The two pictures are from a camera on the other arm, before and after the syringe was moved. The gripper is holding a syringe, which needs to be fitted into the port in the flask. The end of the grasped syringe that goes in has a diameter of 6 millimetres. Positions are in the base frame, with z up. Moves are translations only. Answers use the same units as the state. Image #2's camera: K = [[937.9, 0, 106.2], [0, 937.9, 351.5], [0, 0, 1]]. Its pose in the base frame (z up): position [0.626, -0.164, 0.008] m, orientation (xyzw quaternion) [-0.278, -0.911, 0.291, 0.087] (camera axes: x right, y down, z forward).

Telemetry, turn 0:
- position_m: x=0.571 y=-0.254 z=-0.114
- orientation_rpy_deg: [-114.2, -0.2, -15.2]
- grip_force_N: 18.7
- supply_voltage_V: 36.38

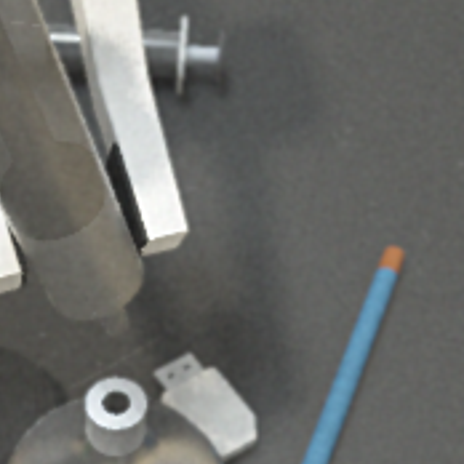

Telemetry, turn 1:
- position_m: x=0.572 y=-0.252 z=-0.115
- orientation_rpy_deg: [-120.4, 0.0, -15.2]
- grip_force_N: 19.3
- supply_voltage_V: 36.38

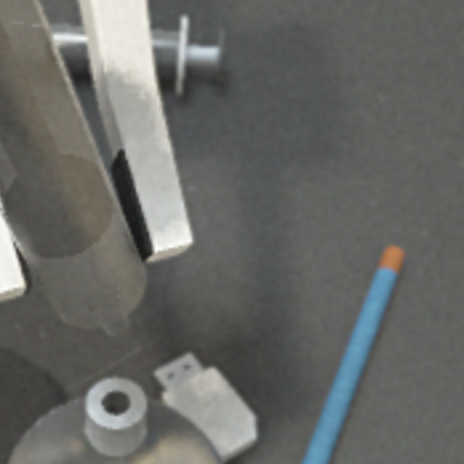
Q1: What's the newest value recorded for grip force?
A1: 19.3 N
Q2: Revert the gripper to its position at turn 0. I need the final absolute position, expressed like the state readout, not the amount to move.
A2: x=0.571 y=-0.254 z=-0.114
